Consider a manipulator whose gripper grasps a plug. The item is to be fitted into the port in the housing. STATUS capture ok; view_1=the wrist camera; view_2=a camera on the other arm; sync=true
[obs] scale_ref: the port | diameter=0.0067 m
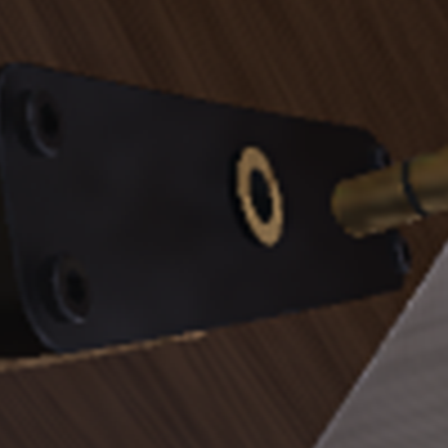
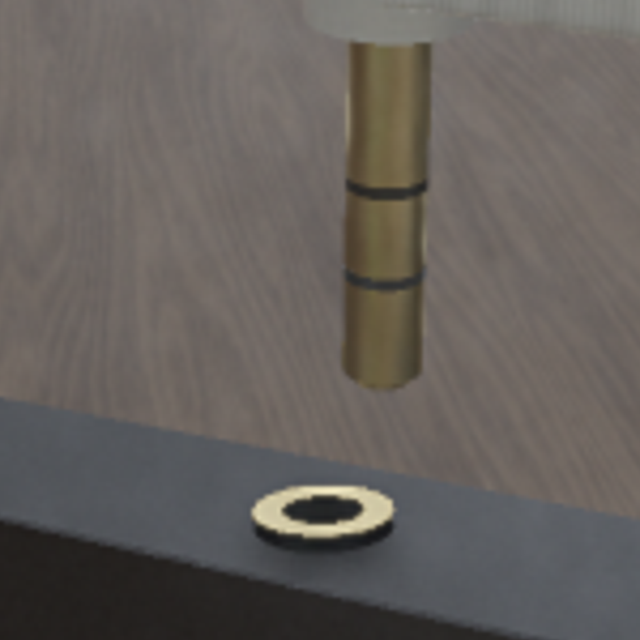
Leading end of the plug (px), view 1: [342, 212]
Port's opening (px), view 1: [260, 195]
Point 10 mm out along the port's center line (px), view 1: [341, 180]
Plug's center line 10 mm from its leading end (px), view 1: [423, 185]
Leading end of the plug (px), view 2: [381, 378]
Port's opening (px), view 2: [323, 510]
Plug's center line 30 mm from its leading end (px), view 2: [390, 16]
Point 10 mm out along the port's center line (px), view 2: [319, 391]
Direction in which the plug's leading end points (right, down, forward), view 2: [0.01, 0.90, 0.43]
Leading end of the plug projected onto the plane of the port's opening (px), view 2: [385, 503]
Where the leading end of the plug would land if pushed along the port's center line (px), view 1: [254, 228]
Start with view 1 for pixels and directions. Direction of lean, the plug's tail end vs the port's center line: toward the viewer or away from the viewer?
Toward
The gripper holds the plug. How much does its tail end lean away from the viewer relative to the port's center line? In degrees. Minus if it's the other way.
-6.5
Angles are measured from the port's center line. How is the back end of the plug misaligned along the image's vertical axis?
Tilted up
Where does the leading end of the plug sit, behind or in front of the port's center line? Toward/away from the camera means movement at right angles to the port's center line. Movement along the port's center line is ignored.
In front
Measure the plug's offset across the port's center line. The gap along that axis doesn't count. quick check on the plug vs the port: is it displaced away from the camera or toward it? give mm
toward the camera, 3.7 mm
